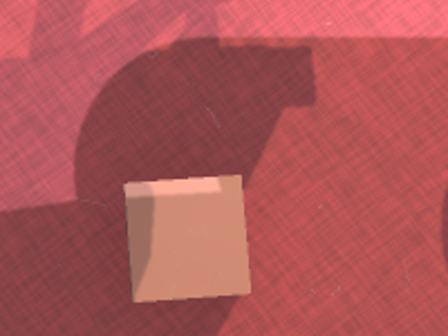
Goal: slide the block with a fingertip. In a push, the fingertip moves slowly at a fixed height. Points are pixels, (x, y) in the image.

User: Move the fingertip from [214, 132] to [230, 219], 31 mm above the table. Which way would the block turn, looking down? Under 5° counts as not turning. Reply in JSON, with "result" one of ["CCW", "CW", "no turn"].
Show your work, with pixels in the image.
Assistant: In the image, it goes mostly down.
The center of mass is at [184, 241].
The push's line passes right of the center of mass.
Pushing down, right of the center of mass, turns it clockwise.
Answer: {"result": "CW"}
